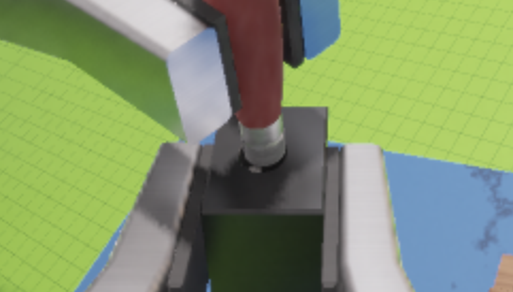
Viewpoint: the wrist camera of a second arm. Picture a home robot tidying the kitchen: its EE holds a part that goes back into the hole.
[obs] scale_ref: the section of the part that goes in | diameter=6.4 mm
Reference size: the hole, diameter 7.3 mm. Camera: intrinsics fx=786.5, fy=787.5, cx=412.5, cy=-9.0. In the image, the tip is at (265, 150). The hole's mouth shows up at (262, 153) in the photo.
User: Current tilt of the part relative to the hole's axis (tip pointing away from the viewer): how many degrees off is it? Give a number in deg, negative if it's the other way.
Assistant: 1.5
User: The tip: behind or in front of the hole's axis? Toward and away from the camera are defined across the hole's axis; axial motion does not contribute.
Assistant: In front
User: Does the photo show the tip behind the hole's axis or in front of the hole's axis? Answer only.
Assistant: In front
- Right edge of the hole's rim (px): (286, 151)
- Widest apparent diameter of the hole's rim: 47 px
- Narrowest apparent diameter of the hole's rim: 35 px
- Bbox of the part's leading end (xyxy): [244, 134, 286, 167]
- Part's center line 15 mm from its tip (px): (254, 83)
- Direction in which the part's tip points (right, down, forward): [-0.01, 0.77, 0.64]
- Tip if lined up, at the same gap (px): (262, 147)
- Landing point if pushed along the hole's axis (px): (265, 156)
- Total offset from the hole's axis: 0.8 mm
